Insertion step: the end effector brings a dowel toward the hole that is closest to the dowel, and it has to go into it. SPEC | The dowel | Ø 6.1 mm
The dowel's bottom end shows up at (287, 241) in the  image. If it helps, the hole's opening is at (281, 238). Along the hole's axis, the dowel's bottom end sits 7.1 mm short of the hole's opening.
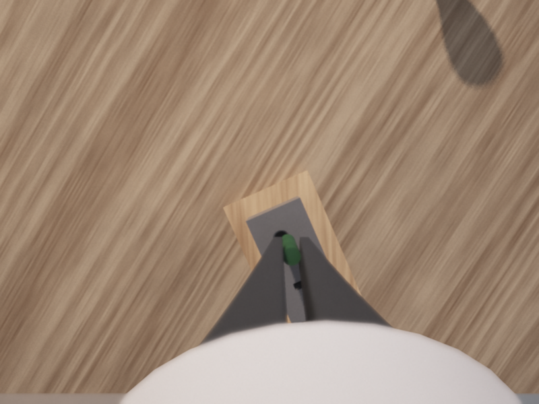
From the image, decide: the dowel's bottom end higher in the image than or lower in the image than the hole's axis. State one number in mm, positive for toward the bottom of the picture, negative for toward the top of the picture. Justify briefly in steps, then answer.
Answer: Leading end at (287, 241), hole at (281, 238)
Gap along the axis ≈ 7.1 mm
Pushed straight in, it lands at (287, 238)
Its miss has a component of 0.4 px toward the top of the picture
Scale that way ≈ 2.25 px/mm
Offset = 0.4 / 2.25 = 0.2 mm
Answer: -0.2

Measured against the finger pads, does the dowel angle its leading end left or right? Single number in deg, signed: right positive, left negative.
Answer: 0

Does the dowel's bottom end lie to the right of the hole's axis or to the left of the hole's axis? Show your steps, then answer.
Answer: Leading end at (287, 241), hole at (281, 238)
Gap along the axis ≈ 7.1 mm
Pushed straight in, it lands at (287, 238)
Its miss has a component of 5.5 px right
Scale that way ≈ 2.28 px/mm
Offset = 5.5 / 2.28 = 2.4 mm
Answer: right

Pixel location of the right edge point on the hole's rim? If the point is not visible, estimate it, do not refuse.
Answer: (288, 238)

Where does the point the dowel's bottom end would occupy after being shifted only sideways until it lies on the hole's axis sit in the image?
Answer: (281, 241)

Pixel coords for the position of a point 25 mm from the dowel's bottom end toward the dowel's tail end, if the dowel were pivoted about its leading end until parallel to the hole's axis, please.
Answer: (290, 254)

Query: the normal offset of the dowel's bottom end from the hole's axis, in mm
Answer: 2.4 mm
